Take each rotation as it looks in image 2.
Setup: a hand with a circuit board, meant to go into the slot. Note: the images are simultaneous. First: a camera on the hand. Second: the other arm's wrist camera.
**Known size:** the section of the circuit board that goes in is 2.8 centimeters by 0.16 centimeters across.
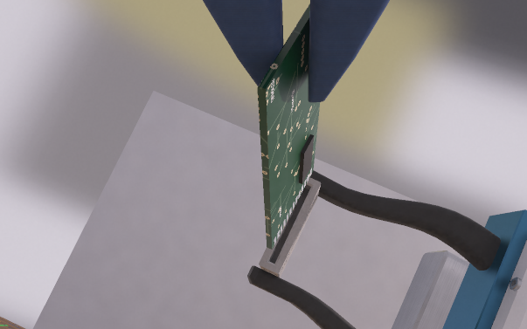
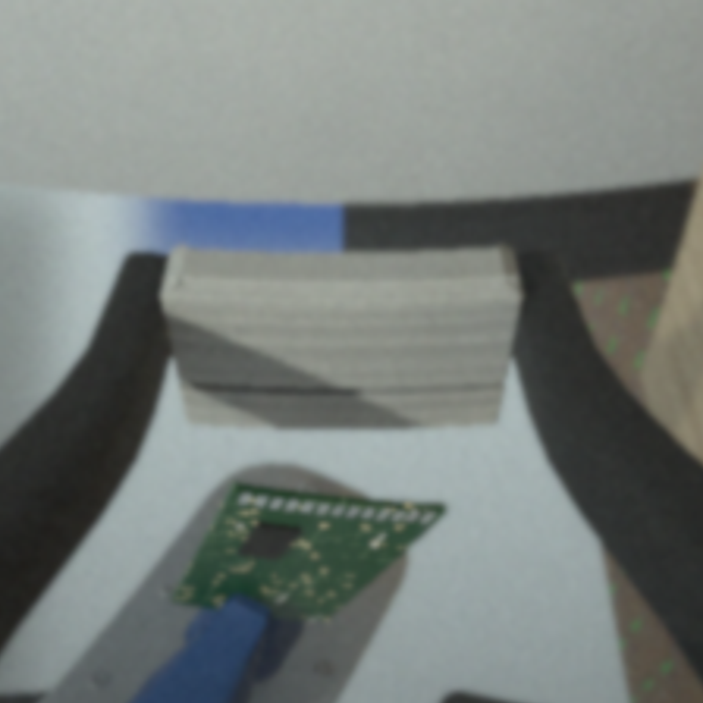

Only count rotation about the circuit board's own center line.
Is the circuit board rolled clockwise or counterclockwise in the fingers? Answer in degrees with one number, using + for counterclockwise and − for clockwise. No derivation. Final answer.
25
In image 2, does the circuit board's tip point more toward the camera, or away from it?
toward
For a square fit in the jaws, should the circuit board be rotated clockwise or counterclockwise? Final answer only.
clockwise
